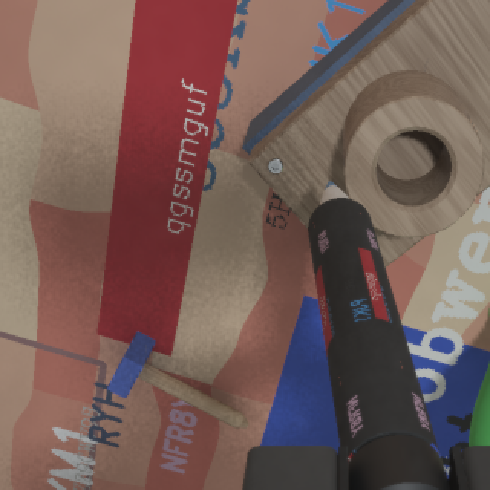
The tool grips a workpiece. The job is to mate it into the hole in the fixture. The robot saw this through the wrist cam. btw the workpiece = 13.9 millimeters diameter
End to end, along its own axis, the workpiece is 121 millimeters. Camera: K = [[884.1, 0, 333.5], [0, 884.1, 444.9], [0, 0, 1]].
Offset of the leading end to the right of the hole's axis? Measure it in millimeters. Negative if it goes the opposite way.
-20.5
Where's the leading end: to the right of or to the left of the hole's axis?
left
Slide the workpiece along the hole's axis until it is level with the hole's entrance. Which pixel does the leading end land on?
[330, 174]
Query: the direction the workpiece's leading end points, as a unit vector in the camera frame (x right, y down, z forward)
[-0.09, -0.61, 0.79]
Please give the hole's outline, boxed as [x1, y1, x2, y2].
[376, 131, 452, 207]
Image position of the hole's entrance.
[414, 170]
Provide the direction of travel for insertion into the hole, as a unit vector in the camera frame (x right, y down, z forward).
[0.00, -0.56, 0.83]
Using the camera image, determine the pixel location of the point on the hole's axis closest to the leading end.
[416, 179]
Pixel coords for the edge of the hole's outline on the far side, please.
[417, 207]
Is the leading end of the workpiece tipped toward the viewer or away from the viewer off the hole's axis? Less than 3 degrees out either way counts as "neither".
toward
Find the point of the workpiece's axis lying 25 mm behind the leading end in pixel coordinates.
[339, 226]
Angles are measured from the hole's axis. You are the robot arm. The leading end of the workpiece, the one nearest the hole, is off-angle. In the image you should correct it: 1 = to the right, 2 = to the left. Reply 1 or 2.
1
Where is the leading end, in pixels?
[330, 183]
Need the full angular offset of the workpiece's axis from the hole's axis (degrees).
6 degrees
